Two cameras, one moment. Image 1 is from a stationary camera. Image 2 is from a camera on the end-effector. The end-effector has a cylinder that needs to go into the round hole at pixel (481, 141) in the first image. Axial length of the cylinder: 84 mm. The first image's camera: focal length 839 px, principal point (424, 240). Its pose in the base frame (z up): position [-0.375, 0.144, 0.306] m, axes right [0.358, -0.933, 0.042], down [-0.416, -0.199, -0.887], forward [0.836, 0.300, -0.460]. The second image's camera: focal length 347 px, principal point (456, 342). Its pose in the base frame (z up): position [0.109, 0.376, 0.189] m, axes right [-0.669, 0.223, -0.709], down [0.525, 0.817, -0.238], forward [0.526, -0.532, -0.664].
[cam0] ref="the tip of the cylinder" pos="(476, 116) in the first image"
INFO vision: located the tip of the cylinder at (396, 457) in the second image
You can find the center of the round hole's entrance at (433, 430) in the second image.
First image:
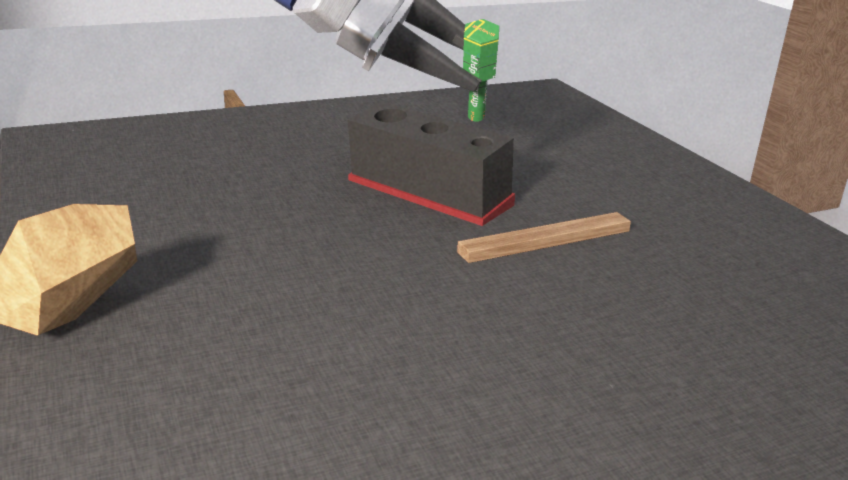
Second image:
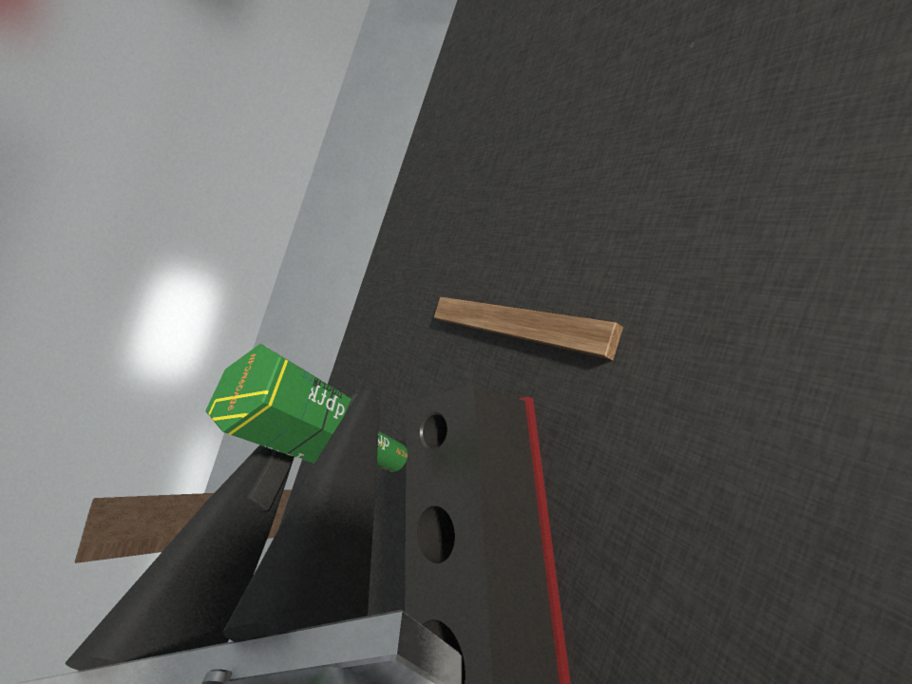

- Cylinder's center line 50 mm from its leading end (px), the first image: (479, 67)
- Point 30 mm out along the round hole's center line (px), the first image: (482, 106)
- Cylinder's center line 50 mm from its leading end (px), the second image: (322, 422)
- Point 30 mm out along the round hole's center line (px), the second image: (387, 425)
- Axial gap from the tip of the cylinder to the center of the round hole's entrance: 14.1 mm
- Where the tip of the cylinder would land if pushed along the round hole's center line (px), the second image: (417, 458)
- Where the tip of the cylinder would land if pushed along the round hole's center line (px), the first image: (476, 132)

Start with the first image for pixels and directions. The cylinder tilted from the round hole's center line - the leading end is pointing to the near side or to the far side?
Far side

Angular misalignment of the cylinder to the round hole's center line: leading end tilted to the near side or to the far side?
Far side

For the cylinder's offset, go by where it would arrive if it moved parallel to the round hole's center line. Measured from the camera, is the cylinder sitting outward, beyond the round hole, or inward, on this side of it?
Outward

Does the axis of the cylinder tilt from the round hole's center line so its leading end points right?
No

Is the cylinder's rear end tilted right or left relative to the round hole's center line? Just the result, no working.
Right

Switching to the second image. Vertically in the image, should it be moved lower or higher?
Higher

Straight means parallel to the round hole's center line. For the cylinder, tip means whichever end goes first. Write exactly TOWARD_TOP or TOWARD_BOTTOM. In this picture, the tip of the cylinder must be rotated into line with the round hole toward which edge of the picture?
TOWARD_TOP

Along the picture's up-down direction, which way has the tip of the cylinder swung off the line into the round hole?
Downward
